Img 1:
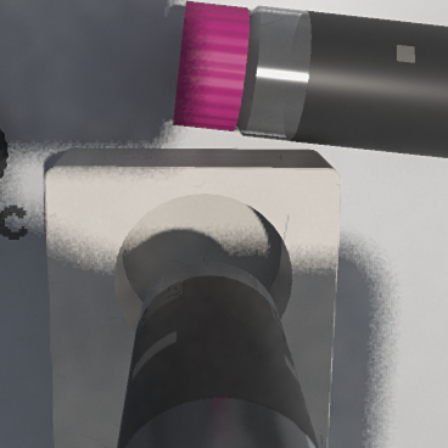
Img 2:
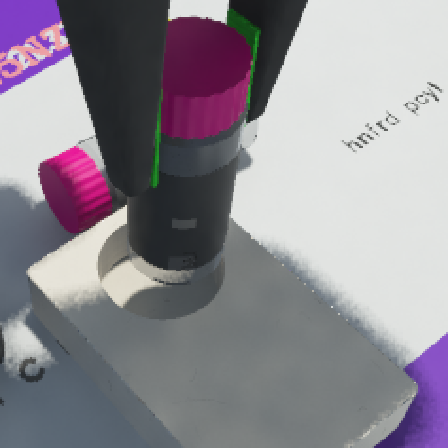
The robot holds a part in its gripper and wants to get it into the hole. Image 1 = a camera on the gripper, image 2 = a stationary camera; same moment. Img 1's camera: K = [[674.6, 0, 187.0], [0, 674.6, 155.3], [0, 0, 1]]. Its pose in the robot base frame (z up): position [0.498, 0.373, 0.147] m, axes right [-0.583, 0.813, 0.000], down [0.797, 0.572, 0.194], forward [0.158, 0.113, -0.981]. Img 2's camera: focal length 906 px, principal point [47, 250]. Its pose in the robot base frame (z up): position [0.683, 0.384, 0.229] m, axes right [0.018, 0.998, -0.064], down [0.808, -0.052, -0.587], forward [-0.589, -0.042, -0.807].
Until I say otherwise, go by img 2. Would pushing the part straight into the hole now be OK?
Yes. It's lined up and straight, so push it straight in.
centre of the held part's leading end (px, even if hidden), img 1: [208, 324]
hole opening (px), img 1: [203, 280]
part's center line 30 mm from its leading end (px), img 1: [214, 420]
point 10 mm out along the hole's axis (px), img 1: [204, 300]
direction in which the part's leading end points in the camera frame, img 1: [0.00, -0.20, 0.98]
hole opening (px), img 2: [160, 265]
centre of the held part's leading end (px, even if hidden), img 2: [174, 249]
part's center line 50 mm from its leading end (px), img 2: [186, 118]
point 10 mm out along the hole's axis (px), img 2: [162, 243]
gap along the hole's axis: 11.4 mm
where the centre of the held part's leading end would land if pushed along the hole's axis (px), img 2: [172, 273]
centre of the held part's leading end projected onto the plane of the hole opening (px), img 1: [206, 299]
